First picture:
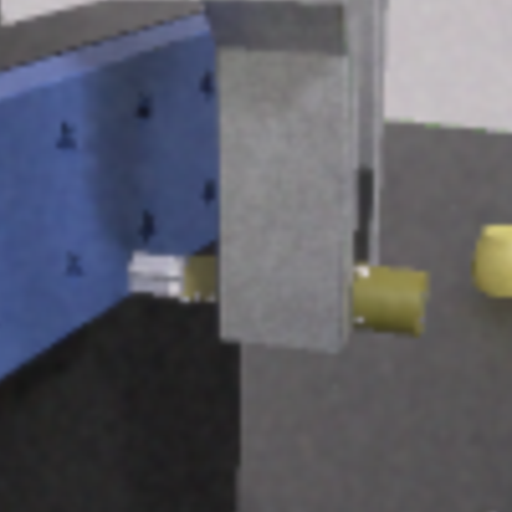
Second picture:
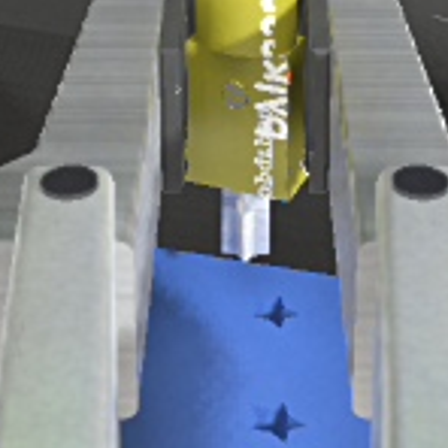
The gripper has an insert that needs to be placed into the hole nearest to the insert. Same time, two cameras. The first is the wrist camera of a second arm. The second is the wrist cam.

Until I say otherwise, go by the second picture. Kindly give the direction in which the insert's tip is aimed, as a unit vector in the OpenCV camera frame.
[0.00, 0.95, 0.32]
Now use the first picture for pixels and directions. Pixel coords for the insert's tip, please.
[132, 272]
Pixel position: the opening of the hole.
[74, 269]
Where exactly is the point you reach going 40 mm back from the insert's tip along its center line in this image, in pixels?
[413, 303]
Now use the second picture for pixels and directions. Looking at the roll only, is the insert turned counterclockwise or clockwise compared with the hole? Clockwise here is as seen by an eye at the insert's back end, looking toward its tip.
clockwise
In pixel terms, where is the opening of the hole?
[272, 310]
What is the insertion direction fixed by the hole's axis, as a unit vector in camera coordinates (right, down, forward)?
[-0.18, 0.93, 0.33]
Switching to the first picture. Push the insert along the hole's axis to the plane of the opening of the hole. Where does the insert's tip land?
[90, 265]
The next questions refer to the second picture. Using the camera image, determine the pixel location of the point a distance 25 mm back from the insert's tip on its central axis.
[245, 50]
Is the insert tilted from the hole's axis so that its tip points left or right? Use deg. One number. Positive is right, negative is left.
+11
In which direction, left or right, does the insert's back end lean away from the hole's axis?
left
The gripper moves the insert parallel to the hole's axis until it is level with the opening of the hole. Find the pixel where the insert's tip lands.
[234, 299]
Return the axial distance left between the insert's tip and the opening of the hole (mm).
7.0 mm
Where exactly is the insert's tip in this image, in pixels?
[245, 249]
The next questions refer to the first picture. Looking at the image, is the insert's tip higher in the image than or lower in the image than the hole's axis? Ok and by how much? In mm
higher, 0.8 mm
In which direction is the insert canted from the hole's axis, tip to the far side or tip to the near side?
near side
